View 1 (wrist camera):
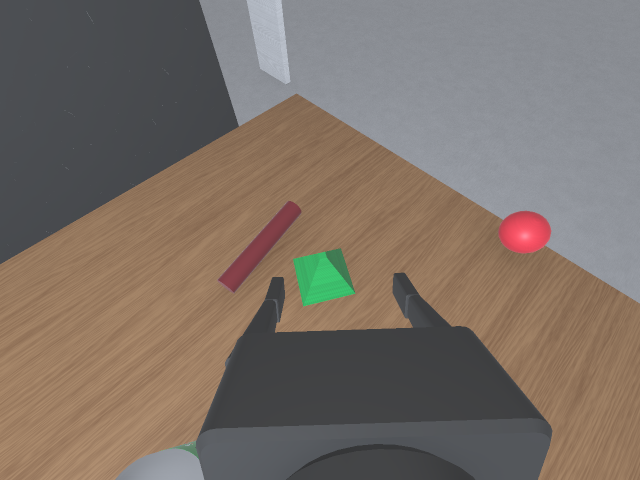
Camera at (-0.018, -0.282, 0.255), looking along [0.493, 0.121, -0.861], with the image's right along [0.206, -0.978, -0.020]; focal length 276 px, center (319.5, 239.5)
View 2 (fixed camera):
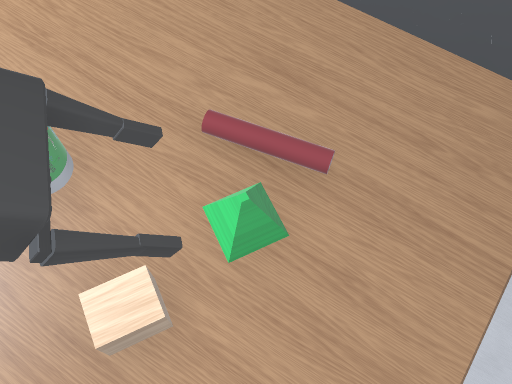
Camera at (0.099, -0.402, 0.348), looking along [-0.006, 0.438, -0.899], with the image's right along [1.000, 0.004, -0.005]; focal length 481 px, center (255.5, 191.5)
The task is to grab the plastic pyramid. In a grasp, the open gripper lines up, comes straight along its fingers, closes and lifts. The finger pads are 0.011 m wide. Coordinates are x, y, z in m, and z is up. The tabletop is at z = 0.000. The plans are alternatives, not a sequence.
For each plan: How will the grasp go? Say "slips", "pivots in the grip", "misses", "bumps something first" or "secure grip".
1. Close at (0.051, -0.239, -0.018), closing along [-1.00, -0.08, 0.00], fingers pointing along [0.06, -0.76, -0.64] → bumps something first
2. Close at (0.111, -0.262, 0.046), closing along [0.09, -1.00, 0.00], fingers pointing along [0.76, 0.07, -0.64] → misses
